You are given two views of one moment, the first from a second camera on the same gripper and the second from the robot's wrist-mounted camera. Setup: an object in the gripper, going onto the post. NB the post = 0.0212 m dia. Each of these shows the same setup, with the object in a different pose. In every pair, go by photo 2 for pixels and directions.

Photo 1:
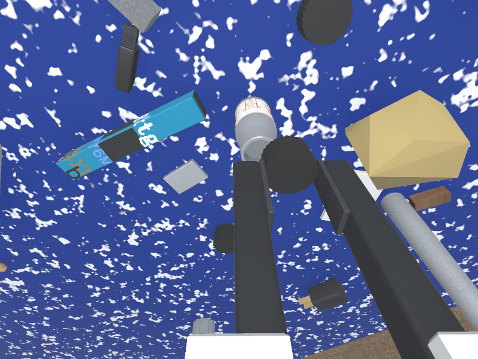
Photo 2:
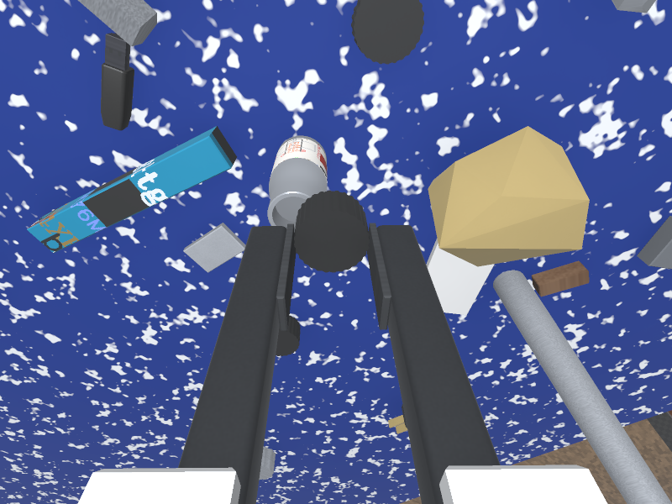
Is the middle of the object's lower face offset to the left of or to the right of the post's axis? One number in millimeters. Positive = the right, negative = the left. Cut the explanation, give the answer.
15
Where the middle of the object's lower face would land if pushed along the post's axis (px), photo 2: (331, 221)

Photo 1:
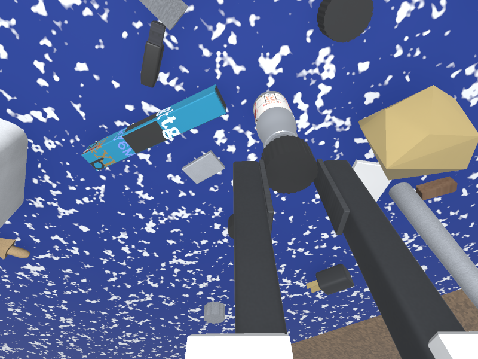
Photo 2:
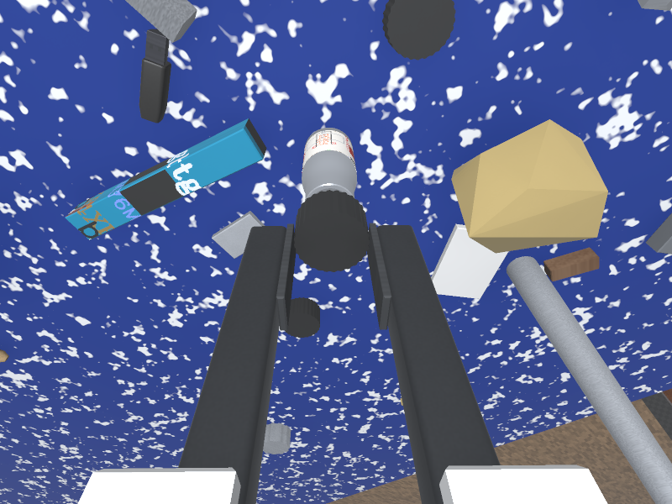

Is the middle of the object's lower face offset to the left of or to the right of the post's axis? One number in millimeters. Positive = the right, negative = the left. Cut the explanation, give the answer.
0
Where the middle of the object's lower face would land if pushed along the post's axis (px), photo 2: (330, 207)

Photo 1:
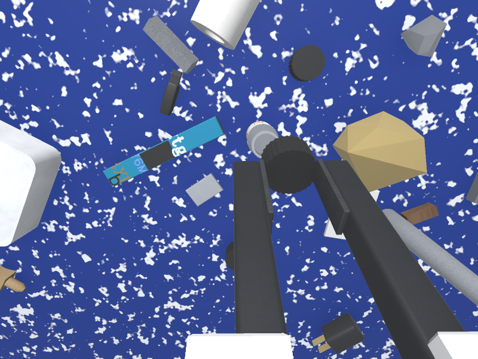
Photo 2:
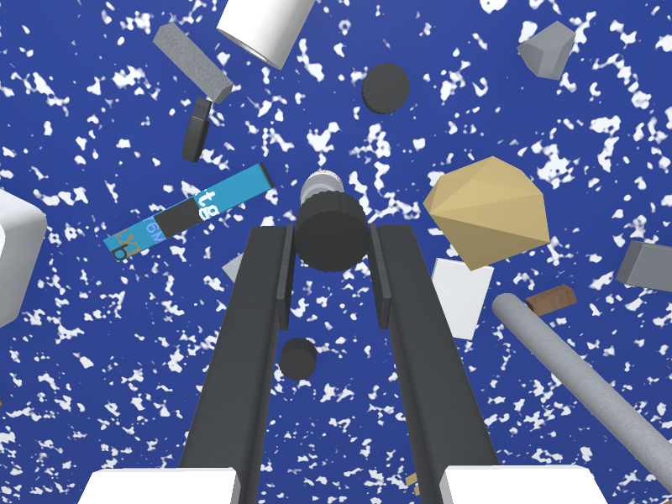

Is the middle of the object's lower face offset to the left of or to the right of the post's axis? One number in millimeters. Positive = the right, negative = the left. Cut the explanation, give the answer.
6
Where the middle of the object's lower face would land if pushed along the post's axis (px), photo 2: (332, 201)

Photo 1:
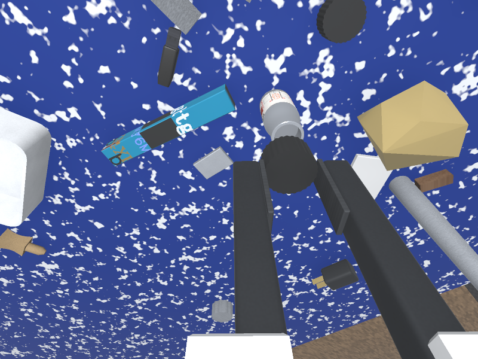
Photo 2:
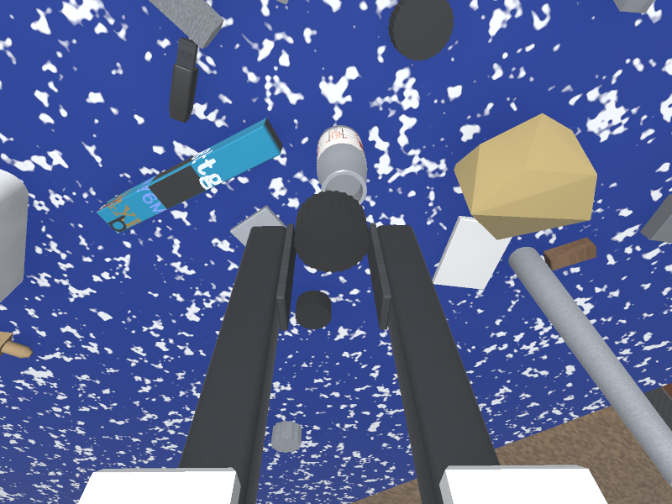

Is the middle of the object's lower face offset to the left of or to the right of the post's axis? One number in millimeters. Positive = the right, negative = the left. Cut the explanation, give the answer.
-6
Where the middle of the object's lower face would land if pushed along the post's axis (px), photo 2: (330, 189)

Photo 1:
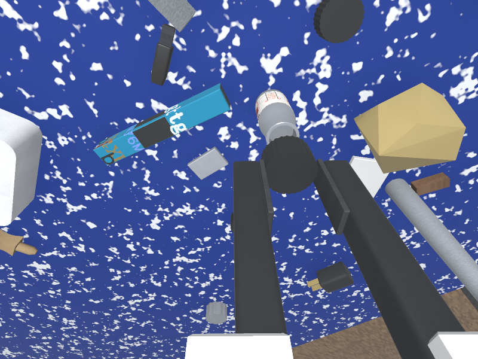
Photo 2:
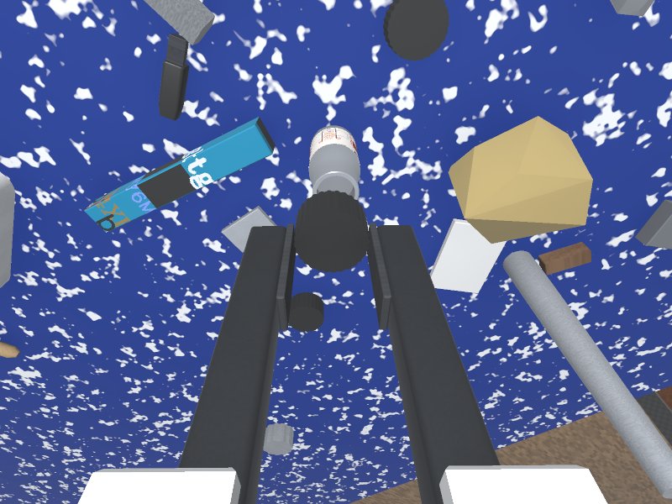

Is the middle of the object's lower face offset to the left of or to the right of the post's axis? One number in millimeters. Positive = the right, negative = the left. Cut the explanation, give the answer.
-2
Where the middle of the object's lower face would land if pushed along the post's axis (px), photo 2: (330, 193)

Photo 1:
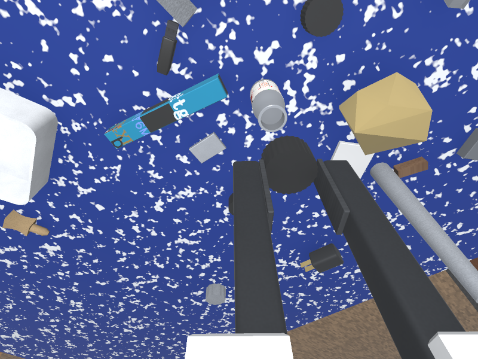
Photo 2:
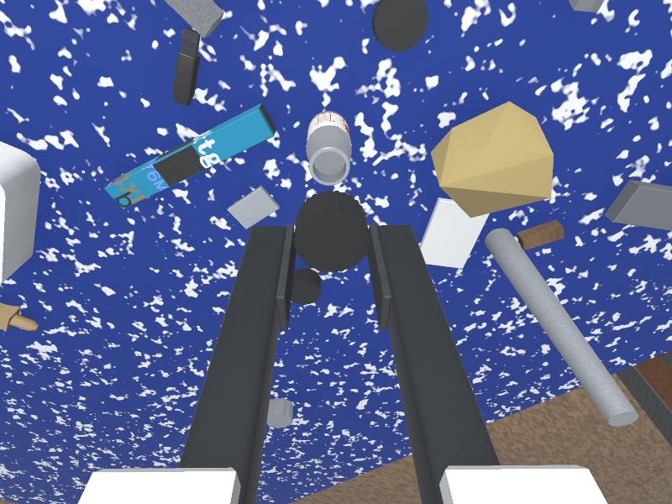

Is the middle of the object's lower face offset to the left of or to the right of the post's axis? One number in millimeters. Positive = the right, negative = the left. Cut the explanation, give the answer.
0
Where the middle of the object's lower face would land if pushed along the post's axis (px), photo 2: (329, 167)
